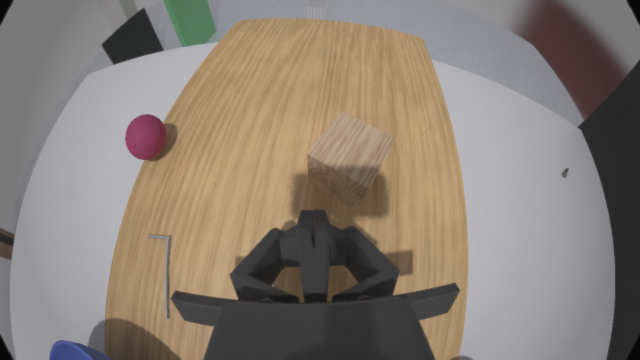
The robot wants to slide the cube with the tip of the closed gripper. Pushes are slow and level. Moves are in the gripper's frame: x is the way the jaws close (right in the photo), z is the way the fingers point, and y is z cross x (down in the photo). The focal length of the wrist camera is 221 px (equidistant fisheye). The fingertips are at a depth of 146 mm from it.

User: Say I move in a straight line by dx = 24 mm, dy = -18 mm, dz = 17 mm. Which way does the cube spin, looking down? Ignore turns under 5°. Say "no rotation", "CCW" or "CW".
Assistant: CCW
